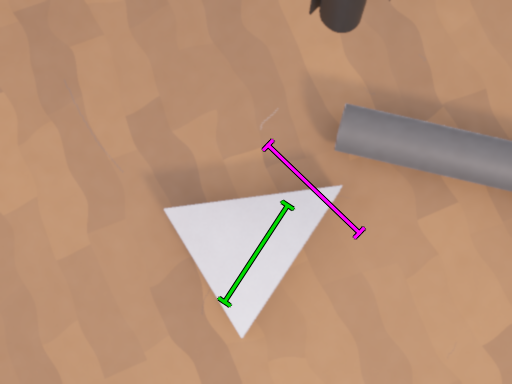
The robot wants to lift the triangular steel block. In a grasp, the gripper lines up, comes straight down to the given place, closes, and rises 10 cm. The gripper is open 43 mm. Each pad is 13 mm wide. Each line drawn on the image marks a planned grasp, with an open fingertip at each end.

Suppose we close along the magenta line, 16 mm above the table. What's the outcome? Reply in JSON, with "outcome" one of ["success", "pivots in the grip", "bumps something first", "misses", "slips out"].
{"outcome": "misses"}
